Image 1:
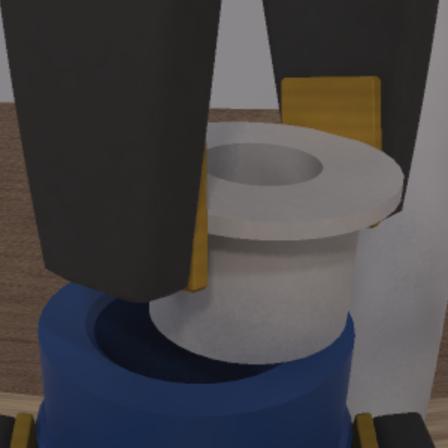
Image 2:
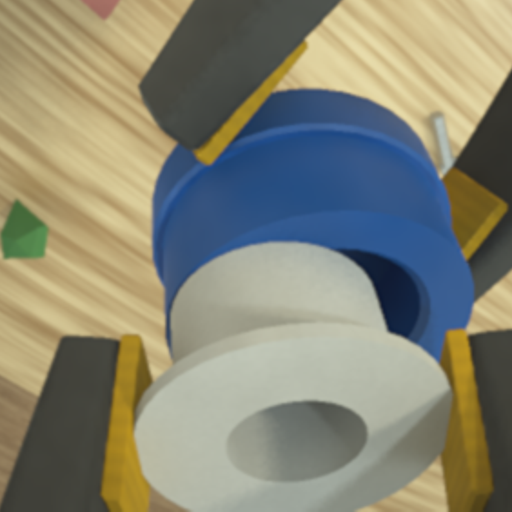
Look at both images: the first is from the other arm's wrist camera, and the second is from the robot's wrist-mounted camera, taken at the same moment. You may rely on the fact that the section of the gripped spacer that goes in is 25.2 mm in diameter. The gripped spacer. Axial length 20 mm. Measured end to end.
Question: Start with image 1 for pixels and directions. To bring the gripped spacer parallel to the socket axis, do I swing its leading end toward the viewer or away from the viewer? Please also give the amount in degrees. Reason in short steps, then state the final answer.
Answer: If it were straight, the gripped spacer would be seen about 60° from end-on
It's seen about 59° from end-on
Its tail end leans 60 - 59 = 1° toward the viewer, so its leading end points away from the viewer
Answer: Toward, 1 degree

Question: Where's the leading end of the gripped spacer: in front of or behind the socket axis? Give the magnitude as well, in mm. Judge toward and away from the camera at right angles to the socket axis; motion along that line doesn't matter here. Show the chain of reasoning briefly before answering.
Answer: Image 1: leading end at (248, 307), socket at (196, 320)
Image 2: leading end at (274, 318), socket at (323, 327)
Let g be the gap along the axis, d the offset away from image 1's camera, and s the offset to the right in image 1
s ≈ 6.4 mm
In image 1 it looks 1.7 mm out along the axis: 0.86 g + 0.51 d - 0.02 s = 1.7
In image 2 it looks -5.5 mm across the axis (right is positive): -0.85 d - 0.52 s = -5.5
Solving: g = 0.6 mm, d = 2.6 mm
Answer: Behind, 2.6 mm

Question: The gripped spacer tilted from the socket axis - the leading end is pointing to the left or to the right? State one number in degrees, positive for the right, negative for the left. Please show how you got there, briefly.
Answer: Leading end at (248, 307)
10 mm back along its center line: (254, 238)
If it were straight, that would be at (251, 237)
The difference has a component of 2.4 px to the right
At about 8.18 px/mm, that's 2.4 / 8.18 = 0.3 mm
Its tail end leans asin(0.3 / 10) = 2° that way, so its leading end points to the left
Answer: -2
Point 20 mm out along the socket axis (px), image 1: (199, 171)
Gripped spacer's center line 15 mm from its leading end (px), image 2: (291, 409)
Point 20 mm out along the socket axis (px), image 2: (353, 452)
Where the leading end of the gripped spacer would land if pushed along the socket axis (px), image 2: (274, 315)
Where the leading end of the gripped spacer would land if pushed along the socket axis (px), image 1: (247, 311)

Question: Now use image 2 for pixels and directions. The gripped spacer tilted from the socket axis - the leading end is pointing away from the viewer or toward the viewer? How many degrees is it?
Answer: Away, 2 degrees

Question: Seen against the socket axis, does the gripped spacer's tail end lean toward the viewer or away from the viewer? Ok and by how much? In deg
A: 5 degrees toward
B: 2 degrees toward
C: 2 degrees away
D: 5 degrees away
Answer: B
